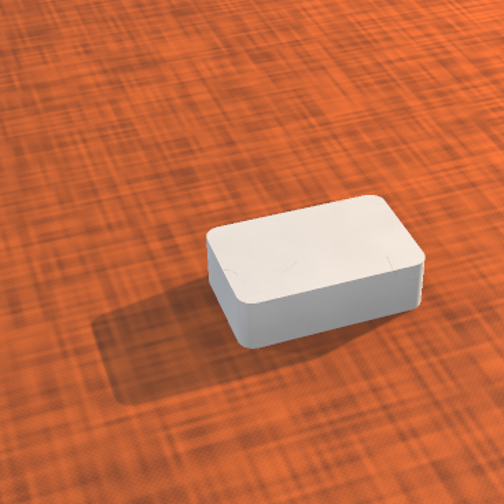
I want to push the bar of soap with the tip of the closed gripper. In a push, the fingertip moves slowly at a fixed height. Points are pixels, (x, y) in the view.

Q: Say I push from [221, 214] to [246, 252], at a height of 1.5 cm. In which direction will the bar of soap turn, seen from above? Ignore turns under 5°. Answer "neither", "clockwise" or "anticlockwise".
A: anticlockwise
